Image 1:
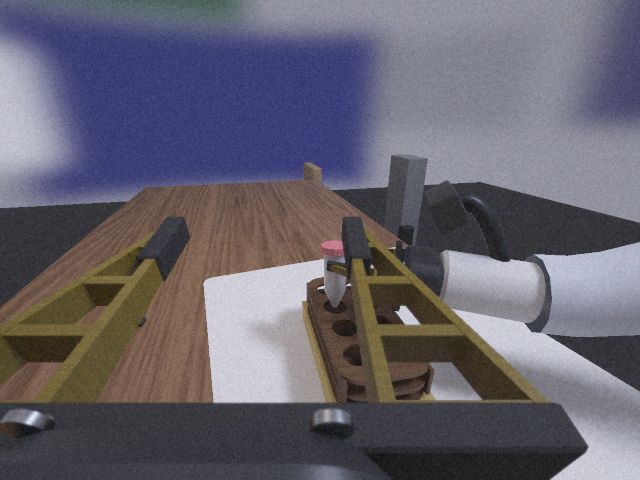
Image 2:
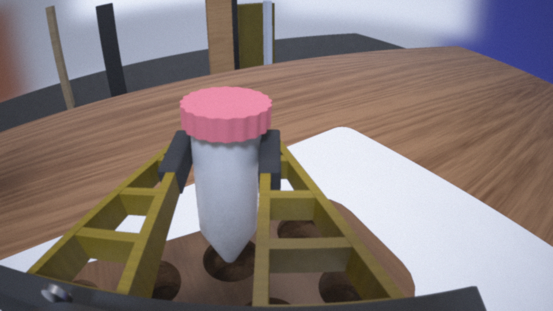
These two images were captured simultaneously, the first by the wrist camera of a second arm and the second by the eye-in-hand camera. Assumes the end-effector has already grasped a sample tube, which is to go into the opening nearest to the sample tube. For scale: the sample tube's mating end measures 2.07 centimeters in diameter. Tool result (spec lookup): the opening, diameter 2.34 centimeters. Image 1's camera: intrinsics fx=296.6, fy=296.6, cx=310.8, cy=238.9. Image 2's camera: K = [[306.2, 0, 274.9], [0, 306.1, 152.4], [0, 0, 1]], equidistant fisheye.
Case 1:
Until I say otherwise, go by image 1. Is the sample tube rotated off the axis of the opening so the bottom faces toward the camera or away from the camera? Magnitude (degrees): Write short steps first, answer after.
Bottom at (334, 306)
50 mm back along its center line: (334, 259)
If it were straight, that would be at (336, 261)
The difference has a component of 1.8 px away from the camera
At about 0.47 px/mm, that's 1.8 / 0.47 = 3.8 mm
Its top leans asin(3.8 / 50) = 4° that way, so its bottom points toward the camera
Final answer: 4 deg toward

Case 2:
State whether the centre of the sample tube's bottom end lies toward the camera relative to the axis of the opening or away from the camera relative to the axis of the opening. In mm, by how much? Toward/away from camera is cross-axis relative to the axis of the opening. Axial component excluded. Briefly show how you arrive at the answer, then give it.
Image 1: bottom at (334, 306), opening at (335, 306)
Image 2: bottom at (229, 257), opening at (231, 257)
Let g be the gap along the axis, d the offset away from image 1's camera, and s the offset to the right in image 1
s ≈ -0.1 mm
In image 1 it looks -0.1 mm out along the axis: 0.82 g + 0.57 d = -0.1
In image 2 it looks -0.8 mm across the axis (right is positive): 1.0 d - 0.05 s = -0.8
Solving: g = 0.4 mm, d = -0.8 mm
Final answer: 0.8 mm toward

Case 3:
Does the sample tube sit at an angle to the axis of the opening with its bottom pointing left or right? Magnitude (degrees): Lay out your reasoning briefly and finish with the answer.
Bottom at (334, 306)
50 mm back along its center line: (334, 259)
If it were straight, that would be at (336, 261)
The difference has a component of 1.9 px left
At about 1.07 px/mm, that's 1.9 / 1.07 = 1.8 mm
Its top leans asin(1.8 / 50) = 2° that way, so its bottom points right
Final answer: 2 deg right
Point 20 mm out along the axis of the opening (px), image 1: (335, 288)
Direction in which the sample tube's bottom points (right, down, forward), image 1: [0.02, 0.95, 0.30]
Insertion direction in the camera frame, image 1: [0.00, 0.93, 0.38]
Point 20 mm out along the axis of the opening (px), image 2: (226, 223)
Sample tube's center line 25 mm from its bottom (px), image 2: (227, 210)
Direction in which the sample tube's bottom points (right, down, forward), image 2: [-0.07, 0.87, 0.50]
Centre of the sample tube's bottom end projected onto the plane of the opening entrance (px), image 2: (229, 258)
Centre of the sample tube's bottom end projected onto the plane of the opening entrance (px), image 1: (334, 306)
